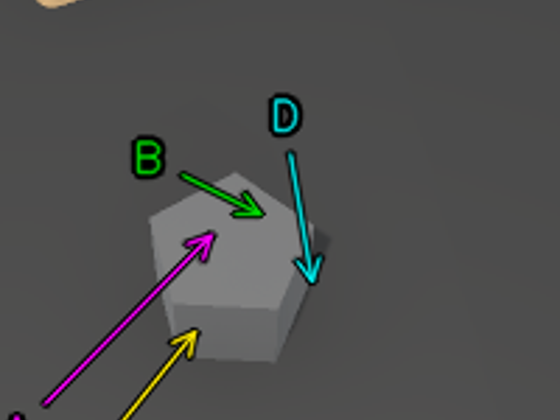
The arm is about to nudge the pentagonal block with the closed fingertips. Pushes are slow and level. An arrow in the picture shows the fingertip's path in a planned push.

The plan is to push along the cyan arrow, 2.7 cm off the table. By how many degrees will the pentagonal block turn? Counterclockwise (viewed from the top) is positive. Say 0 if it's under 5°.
-25
